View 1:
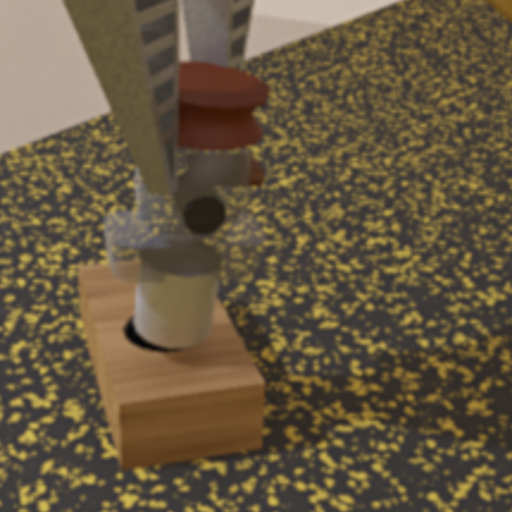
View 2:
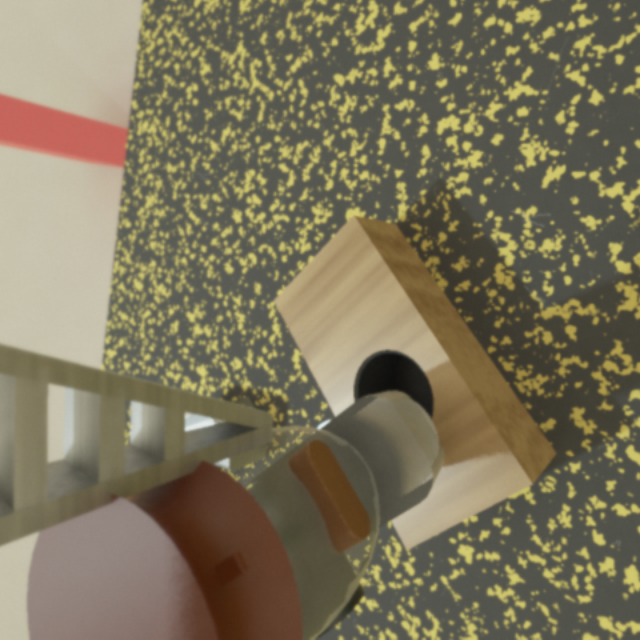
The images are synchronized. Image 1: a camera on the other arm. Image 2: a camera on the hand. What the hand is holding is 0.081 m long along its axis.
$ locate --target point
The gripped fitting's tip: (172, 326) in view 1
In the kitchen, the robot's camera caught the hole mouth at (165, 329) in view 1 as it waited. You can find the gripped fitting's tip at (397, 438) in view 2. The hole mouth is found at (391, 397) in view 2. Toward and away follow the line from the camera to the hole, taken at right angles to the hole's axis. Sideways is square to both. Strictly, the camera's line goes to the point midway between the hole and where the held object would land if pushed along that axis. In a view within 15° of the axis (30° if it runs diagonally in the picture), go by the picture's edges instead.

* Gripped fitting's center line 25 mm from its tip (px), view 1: (181, 258)
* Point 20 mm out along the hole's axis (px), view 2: (350, 413)
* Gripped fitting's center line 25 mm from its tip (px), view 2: (351, 472)
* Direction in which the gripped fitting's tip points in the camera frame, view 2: [0.45, 0.01, 0.89]
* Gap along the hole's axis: 7.8 mm
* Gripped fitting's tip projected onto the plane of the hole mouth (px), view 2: (411, 431)
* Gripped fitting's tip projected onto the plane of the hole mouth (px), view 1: (172, 346)

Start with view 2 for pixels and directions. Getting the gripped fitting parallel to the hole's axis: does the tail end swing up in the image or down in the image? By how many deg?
4° up

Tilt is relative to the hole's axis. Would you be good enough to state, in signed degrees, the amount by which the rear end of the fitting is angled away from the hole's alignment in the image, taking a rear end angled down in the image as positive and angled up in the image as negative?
+4°

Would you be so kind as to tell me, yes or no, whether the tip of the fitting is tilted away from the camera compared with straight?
Yes

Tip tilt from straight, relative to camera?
6° away from the camera.

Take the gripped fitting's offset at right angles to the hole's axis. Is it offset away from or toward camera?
Toward

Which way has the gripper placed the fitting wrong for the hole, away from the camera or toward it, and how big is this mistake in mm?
Toward the camera, 1.7 mm.

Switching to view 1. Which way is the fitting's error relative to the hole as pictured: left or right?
Right

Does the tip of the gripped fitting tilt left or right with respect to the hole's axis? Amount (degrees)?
7° left

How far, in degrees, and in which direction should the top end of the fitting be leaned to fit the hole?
7° to the left
